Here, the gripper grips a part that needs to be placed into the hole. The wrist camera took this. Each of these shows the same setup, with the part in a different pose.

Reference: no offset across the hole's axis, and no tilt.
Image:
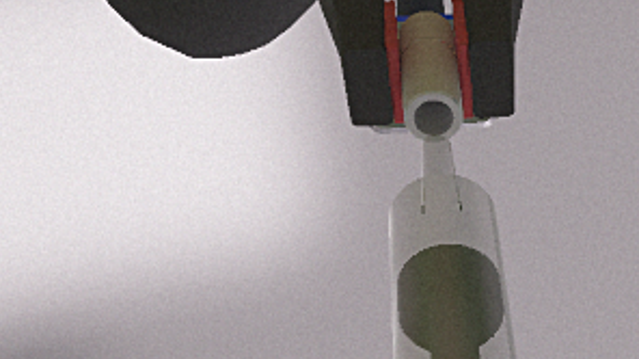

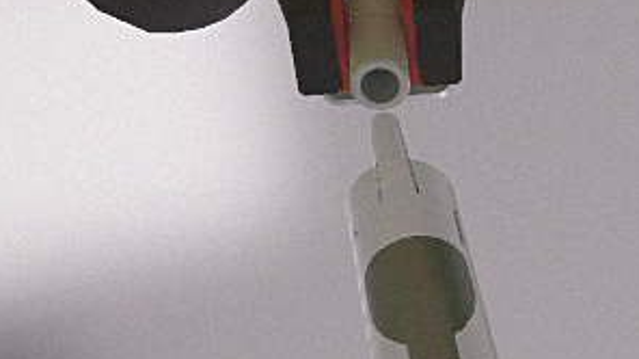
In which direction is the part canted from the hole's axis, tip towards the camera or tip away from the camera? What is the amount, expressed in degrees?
3 degrees towards

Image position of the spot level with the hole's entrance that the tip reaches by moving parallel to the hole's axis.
[379, 75]

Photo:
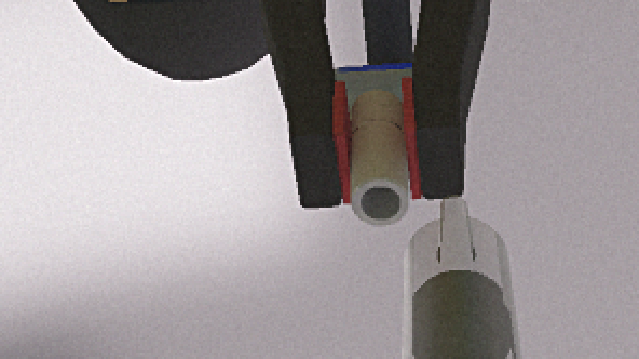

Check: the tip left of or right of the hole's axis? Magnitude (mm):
11.8 mm right

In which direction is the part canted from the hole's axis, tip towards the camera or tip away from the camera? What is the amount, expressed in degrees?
10 degrees away

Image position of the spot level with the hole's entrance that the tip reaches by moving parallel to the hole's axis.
[452, 193]

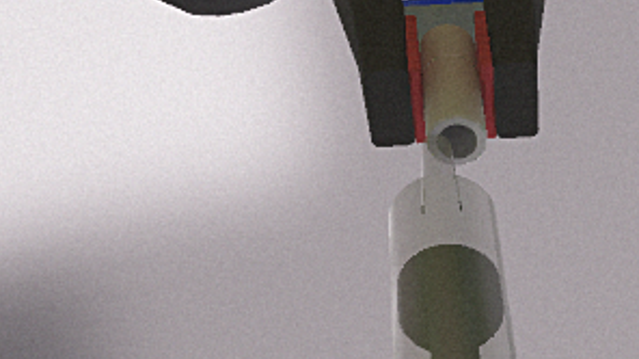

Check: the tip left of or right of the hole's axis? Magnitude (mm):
3.3 mm left

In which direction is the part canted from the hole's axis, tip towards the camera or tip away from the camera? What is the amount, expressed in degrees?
3 degrees away

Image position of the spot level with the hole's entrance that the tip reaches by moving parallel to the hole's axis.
[435, 140]

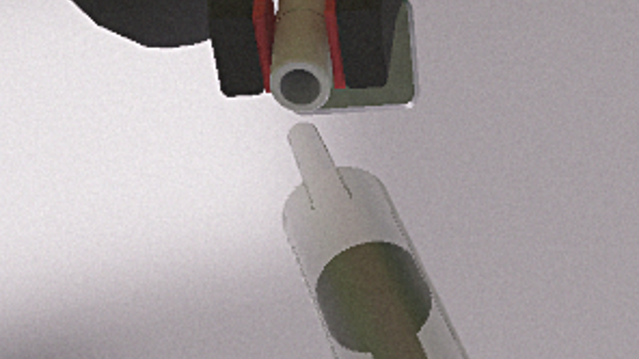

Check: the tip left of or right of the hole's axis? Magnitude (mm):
0.8 mm right

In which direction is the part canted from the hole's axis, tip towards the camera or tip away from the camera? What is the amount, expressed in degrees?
2 degrees towards

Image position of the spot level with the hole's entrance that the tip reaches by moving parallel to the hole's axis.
[305, 80]

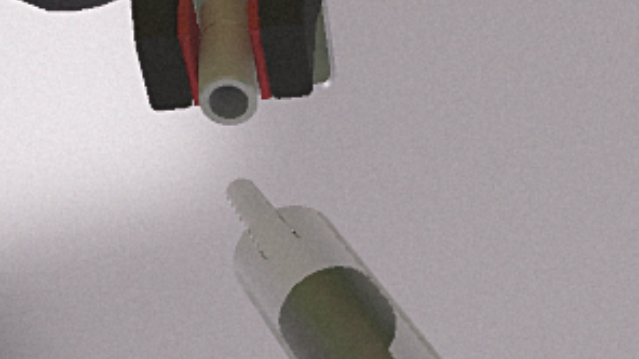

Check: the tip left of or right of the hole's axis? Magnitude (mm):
1.5 mm right

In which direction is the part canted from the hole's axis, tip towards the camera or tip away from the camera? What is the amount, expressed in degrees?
8 degrees away

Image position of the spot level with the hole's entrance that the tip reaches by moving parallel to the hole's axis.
[237, 96]

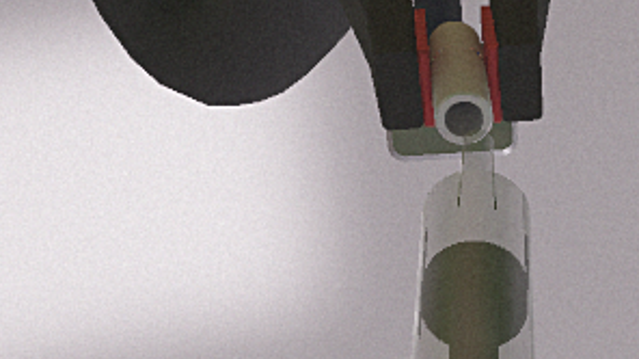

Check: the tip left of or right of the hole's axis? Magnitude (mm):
1.8 mm right

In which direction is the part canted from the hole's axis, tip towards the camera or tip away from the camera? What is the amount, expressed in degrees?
3 degrees towards

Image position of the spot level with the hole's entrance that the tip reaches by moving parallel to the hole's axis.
[473, 106]

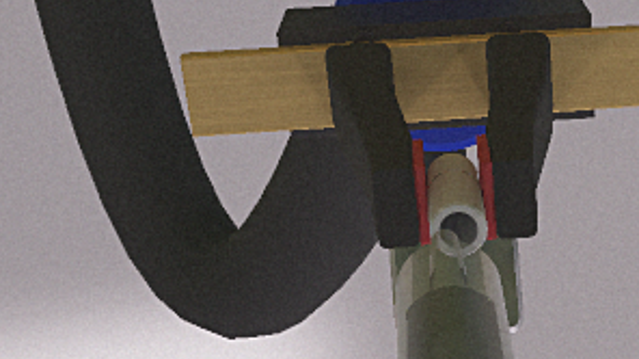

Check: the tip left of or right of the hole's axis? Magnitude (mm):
2.5 mm left

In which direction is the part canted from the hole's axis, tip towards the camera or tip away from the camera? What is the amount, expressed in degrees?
0 degrees

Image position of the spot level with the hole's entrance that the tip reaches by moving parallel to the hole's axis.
[443, 231]
